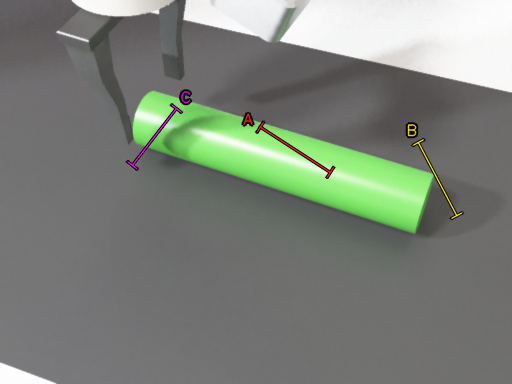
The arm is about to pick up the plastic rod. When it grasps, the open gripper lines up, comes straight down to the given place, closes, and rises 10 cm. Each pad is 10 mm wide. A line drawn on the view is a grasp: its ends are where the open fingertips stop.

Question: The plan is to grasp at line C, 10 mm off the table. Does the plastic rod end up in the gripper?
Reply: Yes
